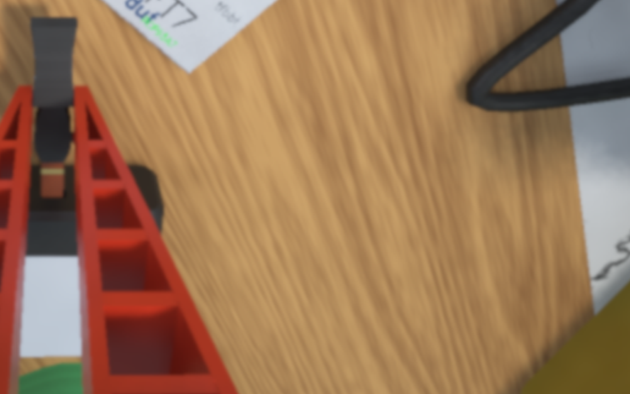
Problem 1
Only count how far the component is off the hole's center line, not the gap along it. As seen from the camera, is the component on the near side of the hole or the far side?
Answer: near
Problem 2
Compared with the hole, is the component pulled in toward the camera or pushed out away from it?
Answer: Pulled in
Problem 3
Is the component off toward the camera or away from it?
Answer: toward
